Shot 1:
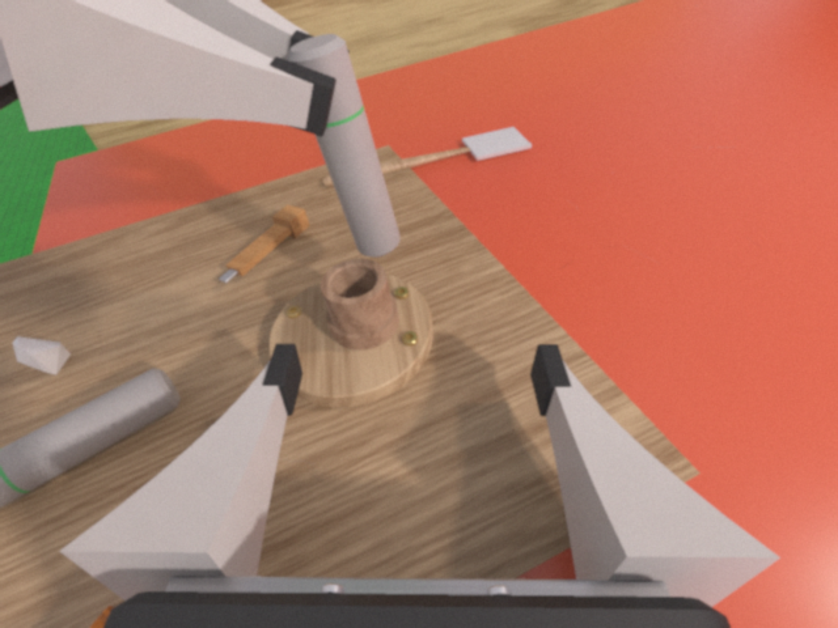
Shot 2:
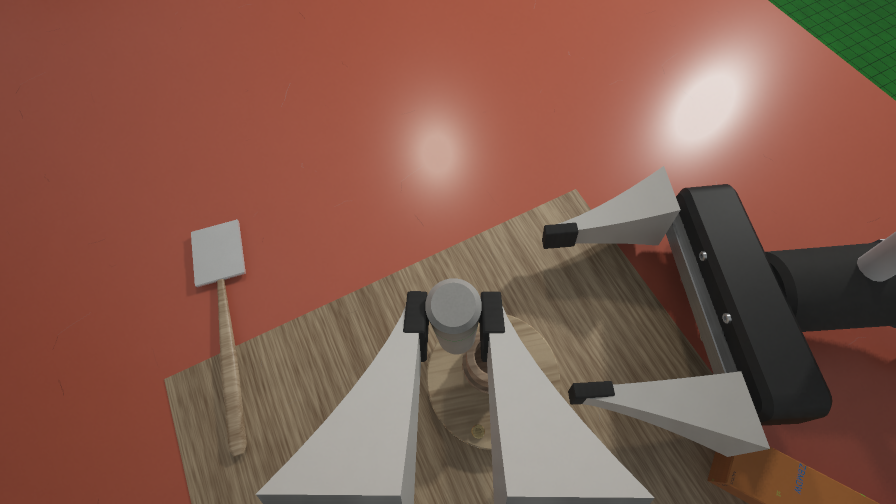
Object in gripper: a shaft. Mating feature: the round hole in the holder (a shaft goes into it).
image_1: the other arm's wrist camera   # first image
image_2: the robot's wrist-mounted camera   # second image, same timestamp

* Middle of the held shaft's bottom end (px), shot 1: [379, 245]
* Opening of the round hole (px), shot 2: [493, 355]
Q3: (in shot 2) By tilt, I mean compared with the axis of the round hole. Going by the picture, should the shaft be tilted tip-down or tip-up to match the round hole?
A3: tip-down
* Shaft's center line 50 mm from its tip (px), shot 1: [343, 133]
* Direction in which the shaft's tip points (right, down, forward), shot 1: [0.21, 0.70, 0.68]
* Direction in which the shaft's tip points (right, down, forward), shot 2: [0.03, 0.31, 0.95]
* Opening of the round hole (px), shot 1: [353, 280]
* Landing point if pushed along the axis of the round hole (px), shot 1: [380, 249]
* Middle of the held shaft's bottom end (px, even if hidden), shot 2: [456, 335]
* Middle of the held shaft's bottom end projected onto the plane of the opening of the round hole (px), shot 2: [456, 336]
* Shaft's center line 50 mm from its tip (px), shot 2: [454, 319]
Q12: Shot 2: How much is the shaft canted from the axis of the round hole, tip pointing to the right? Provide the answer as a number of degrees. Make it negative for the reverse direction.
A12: 1
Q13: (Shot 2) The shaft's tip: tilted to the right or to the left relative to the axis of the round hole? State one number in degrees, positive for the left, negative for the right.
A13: -1
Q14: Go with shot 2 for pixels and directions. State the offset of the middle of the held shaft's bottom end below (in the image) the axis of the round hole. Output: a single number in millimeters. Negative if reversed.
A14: -9.3
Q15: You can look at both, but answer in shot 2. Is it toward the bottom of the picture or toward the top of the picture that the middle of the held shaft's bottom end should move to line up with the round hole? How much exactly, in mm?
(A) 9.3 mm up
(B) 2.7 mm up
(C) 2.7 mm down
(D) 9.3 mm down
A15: D
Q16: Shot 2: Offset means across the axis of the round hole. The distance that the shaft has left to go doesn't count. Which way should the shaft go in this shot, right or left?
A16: It should go right.
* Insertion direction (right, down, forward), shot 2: [0.02, 0.41, 0.91]
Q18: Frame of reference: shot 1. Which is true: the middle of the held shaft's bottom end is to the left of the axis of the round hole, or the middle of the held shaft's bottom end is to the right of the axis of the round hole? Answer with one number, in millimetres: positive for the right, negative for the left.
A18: 13.8
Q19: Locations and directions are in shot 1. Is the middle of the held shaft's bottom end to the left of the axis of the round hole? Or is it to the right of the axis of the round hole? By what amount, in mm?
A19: Right, 13.8 mm
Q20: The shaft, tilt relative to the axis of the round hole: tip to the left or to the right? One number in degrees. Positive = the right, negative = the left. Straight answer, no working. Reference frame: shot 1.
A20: 6
